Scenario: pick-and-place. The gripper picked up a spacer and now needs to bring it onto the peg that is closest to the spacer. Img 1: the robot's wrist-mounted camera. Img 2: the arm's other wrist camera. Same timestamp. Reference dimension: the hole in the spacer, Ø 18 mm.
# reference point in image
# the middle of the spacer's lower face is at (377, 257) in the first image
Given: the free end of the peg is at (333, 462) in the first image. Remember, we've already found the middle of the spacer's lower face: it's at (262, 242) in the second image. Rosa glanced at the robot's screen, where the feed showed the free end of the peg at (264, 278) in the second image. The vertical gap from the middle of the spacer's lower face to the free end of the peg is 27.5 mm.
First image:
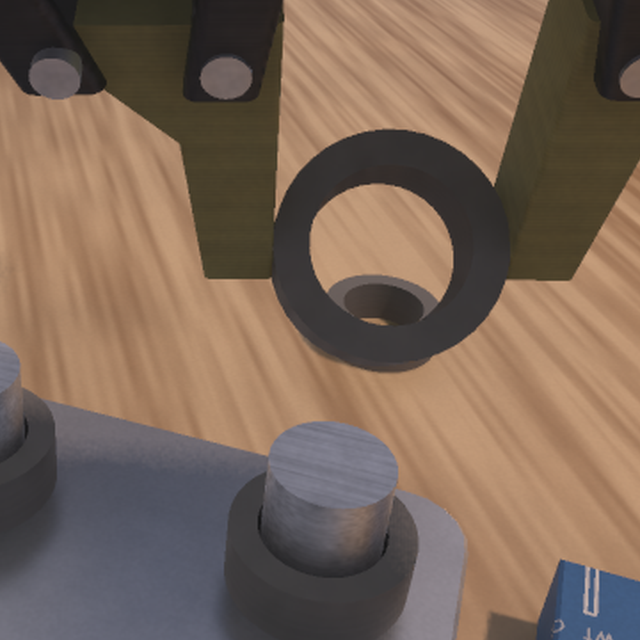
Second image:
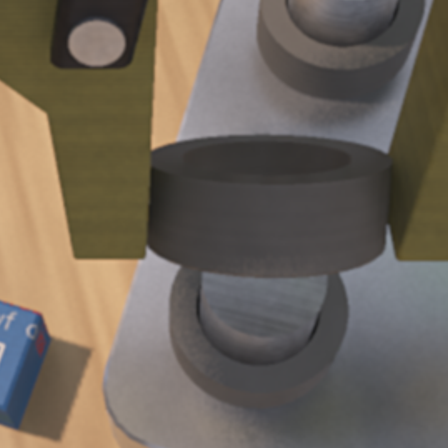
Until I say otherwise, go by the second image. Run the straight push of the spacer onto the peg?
No. Swing the spacer's rear end 8.8° to the right and 50.6° toward the viewer, pivoting on its leading end. Move the spacer 1 mm to the right and 6 mm away from the viewer. Then slide it straight on.
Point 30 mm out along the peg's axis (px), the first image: (365, 264)
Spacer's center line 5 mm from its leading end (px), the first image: (384, 251)
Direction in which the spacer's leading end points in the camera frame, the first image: [0.03, 0.09, 1.00]
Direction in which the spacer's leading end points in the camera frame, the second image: [0.03, 0.94, 0.34]
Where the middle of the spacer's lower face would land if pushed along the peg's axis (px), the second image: (247, 321)
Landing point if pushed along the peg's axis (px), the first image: (348, 433)
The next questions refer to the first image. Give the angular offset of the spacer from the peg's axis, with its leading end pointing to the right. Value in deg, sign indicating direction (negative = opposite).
-7.1
